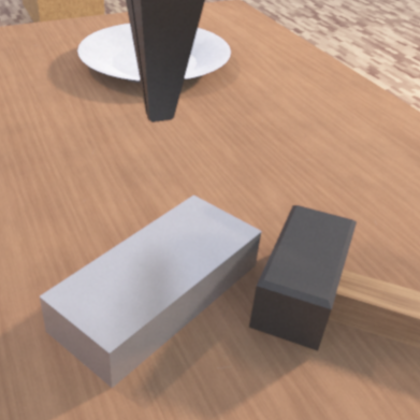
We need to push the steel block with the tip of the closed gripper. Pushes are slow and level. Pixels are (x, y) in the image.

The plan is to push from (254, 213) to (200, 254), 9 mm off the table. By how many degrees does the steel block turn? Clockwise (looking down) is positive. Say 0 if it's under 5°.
0
